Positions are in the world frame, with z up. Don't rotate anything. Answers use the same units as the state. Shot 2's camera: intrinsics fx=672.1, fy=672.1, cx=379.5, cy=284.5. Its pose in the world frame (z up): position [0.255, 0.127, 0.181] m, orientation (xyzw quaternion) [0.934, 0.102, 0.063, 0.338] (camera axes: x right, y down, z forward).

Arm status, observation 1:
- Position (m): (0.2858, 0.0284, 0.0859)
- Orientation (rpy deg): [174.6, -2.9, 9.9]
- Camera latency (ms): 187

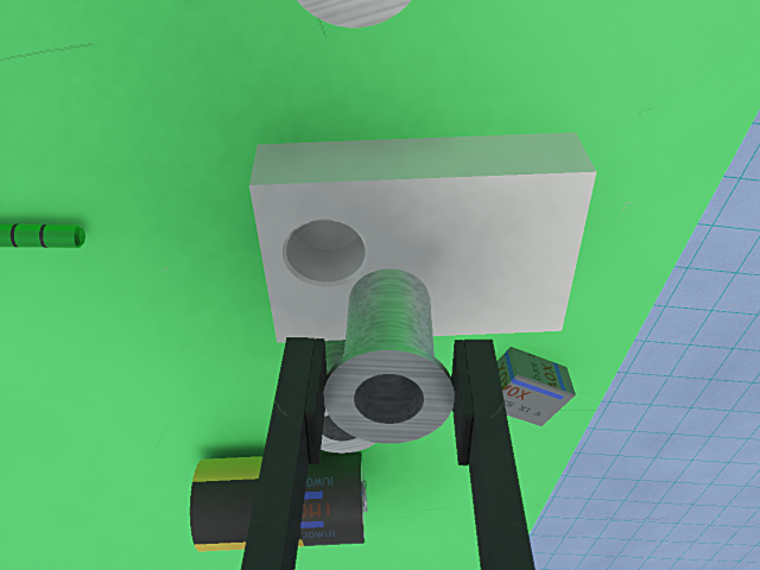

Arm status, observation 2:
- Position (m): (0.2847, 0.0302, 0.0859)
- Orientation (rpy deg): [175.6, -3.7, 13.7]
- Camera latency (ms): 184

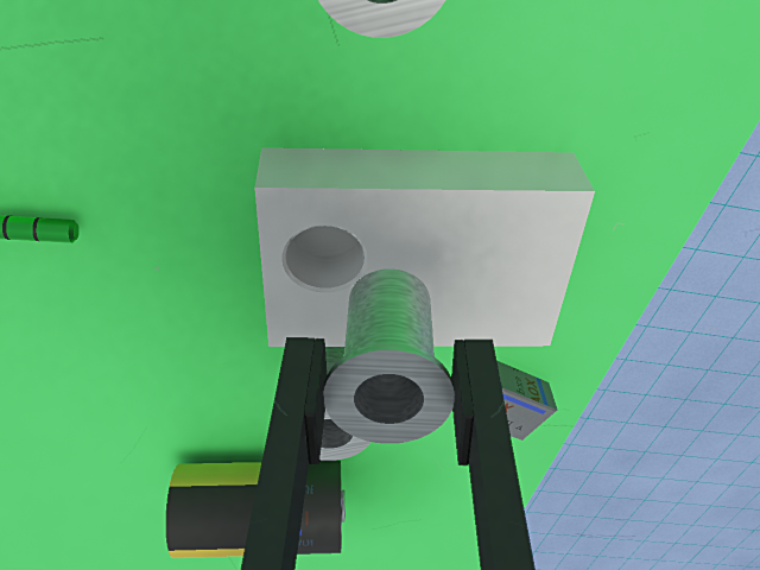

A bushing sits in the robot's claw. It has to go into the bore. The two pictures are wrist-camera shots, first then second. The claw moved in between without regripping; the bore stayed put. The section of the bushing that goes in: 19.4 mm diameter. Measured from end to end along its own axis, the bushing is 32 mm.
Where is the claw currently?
(0.2847, 0.0302, 0.0859)
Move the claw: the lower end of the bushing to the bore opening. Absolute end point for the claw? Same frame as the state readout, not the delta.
(0.2697, 0.0259, 0.0680)
